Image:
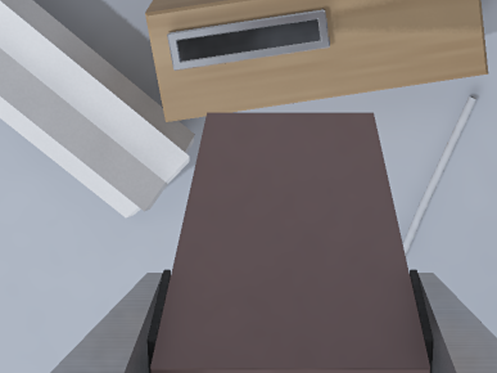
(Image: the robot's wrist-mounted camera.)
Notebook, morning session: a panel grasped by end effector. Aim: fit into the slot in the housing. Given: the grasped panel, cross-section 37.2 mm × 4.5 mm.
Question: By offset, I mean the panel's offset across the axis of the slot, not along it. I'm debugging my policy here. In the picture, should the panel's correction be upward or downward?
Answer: Upward
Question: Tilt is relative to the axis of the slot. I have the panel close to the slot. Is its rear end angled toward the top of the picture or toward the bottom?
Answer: Bottom
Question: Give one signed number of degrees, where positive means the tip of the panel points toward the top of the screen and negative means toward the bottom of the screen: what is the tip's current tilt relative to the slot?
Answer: 4
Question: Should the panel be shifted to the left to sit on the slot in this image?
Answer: Yes
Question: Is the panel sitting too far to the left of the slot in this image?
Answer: No
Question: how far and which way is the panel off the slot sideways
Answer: 10.3 mm right
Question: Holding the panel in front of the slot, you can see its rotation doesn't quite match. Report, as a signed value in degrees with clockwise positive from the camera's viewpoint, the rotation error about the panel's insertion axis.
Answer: +8 degrees
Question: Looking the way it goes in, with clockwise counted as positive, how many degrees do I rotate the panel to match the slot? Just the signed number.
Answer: -8
